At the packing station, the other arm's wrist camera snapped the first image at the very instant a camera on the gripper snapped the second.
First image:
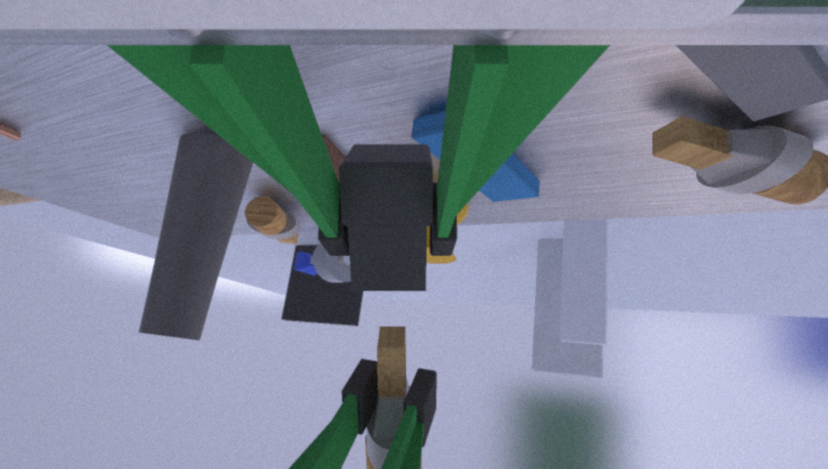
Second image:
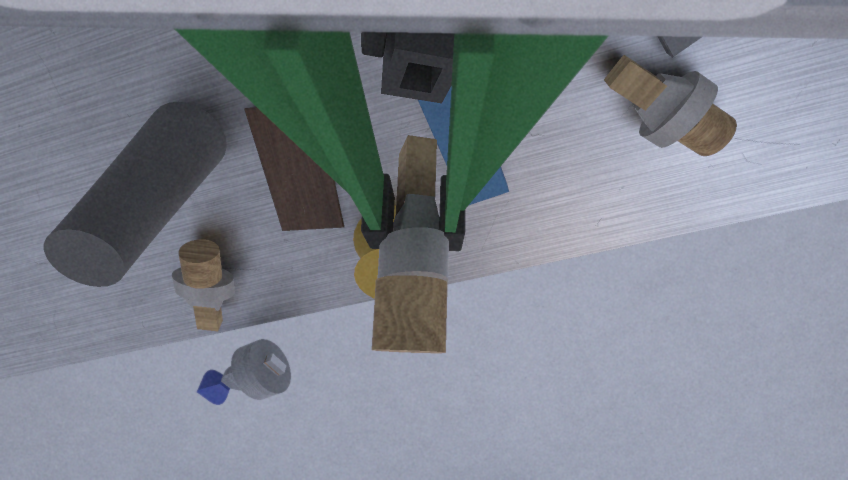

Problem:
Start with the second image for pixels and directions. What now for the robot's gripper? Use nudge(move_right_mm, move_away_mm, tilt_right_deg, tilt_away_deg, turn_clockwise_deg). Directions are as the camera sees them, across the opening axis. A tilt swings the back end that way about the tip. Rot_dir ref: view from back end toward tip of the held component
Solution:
nudge(0.0, -0.1, 0, 0, 0)
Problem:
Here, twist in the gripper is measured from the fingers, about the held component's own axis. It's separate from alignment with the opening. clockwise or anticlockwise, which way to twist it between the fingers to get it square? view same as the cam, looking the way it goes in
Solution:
anticlockwise
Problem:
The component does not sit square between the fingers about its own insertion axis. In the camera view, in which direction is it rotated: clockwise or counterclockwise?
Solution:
Clockwise
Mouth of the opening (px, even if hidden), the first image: (390, 272)
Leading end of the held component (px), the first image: (391, 336)
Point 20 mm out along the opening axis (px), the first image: (391, 324)
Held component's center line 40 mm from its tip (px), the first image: (393, 425)
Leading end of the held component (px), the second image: (417, 145)
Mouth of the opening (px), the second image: (420, 78)
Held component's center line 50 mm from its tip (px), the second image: (411, 296)
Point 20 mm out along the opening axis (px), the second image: (418, 131)
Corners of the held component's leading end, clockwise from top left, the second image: (407, 135), (436, 139), (426, 155), (399, 152)
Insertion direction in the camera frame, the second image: [0.04, -0.97, 0.25]
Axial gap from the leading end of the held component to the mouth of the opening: 25 mm
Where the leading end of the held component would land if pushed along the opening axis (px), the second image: (420, 78)
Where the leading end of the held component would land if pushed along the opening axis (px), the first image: (390, 272)
